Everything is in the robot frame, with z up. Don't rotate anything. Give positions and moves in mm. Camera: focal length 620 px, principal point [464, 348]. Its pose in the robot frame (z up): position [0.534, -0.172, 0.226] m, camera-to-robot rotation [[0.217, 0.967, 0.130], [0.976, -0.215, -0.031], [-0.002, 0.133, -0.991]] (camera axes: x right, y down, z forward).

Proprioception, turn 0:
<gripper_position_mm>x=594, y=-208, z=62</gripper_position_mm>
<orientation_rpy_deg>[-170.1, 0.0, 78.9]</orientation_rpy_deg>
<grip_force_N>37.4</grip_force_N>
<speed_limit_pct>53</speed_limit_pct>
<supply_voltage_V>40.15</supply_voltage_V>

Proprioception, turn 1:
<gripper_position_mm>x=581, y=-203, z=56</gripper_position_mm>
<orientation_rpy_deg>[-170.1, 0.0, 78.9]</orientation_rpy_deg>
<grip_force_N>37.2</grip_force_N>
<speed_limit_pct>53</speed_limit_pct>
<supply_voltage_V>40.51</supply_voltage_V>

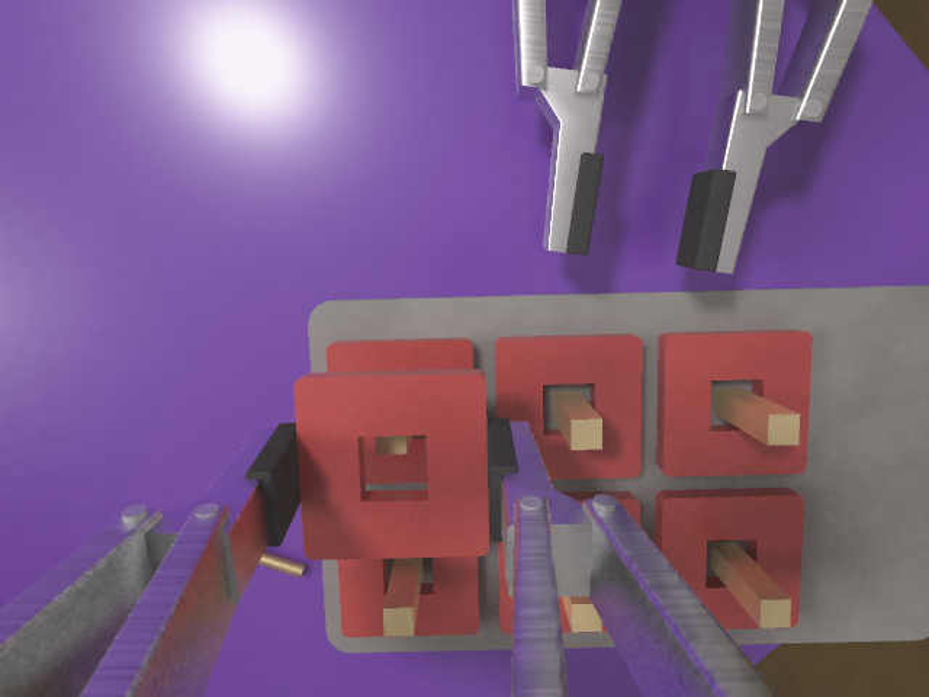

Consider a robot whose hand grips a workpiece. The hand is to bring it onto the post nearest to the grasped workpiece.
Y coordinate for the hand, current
-203
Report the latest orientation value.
[-170.1, 0.0, 78.9]
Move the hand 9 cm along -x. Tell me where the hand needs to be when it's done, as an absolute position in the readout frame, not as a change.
x=491, y=-203, z=56
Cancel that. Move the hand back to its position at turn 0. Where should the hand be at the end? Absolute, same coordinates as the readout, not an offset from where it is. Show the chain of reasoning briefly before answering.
Now at x=581, y=-203, z=56
Move by x=13, y=-5, z=6
x: 581 + 13 = 594
y: -203 - 5 = -208
z: 56 + 6 = 62
Answer: x=594, y=-208, z=62
